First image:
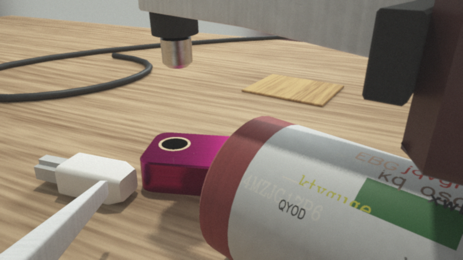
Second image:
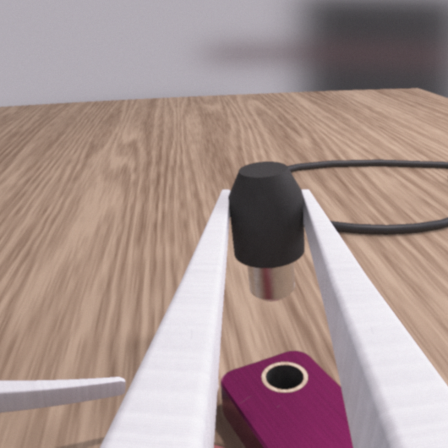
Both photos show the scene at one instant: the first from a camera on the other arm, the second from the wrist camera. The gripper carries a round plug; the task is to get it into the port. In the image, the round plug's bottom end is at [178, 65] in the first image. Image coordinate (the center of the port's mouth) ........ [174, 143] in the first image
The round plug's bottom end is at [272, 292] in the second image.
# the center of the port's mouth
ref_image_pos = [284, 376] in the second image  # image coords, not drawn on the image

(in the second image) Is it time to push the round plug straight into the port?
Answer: Not yet. Tilt the round plug's tail end 4° right, pivoting on its bottom. Move the round plug 4.4 mm right and 8.9 mm to the far side. Then push it straight in.
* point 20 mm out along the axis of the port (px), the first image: [172, 106]
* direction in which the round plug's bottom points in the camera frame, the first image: [0.02, 0.89, 0.45]
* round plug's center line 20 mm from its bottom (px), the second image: [267, 231]
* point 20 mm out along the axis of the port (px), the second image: [286, 333]
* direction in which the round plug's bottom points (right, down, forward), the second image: [0.08, 0.97, 0.22]
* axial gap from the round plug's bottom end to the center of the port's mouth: 41.8 mm
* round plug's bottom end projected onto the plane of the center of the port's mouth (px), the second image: [271, 394]
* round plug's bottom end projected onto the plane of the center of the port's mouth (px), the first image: [181, 151]
